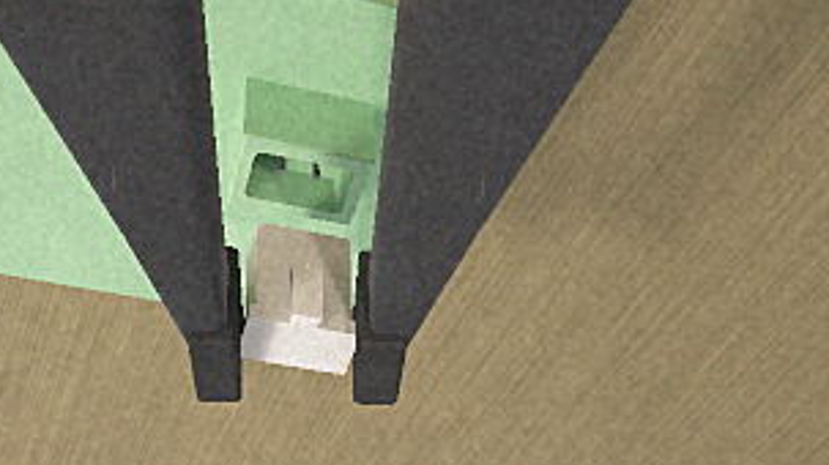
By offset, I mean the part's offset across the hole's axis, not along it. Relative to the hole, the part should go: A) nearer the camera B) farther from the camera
A
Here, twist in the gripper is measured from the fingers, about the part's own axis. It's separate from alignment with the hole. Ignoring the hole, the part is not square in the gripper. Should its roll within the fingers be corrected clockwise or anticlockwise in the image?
Anticlockwise
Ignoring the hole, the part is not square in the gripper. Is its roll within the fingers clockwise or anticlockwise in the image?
Clockwise
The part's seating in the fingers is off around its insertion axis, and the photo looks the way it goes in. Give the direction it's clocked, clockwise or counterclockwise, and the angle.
clockwise, 13°
